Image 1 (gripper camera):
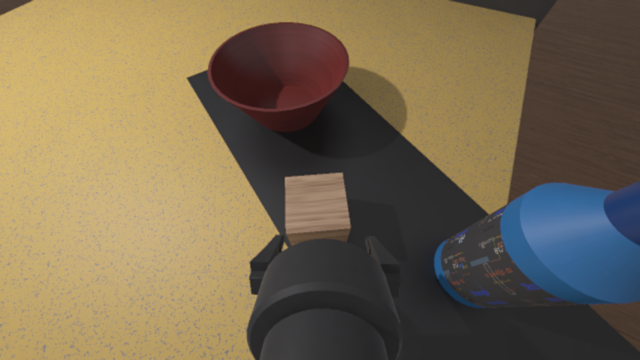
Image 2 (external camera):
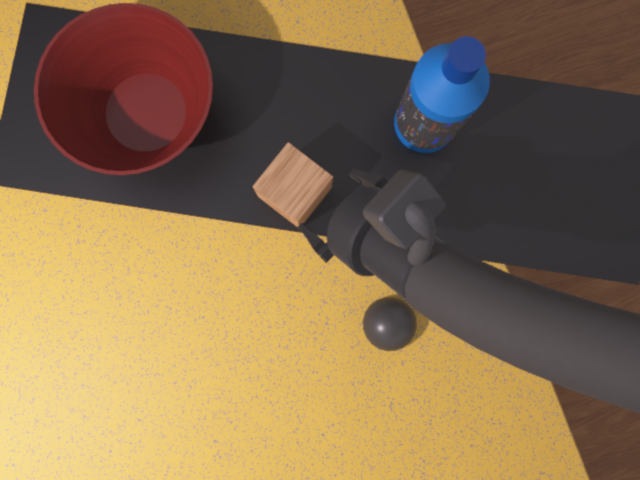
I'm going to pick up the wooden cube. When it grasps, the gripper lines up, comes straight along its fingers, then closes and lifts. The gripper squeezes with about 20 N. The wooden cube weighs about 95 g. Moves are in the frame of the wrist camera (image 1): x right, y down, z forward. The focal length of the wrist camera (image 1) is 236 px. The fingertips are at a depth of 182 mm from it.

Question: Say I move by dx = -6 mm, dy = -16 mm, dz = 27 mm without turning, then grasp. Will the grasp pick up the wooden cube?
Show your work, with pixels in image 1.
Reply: Open fingertips: [283, 212] and [353, 212]
Their height above the table: 49 mm
Way in: clear.
The fingers overlap it by 11 mm from their tips.
Width at the pads: 54 mm
Once gripped, the pads press on it about 5° from head-on.
Weight: about 95 g
Center of mass: [316, 212]
The pads can hold that.
Answer: Yes.

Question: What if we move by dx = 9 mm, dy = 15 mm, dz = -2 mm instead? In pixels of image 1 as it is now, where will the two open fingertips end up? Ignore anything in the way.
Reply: [295, 257] and [377, 259]

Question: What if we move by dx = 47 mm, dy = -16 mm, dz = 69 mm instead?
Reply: [338, 206] and [397, 207]
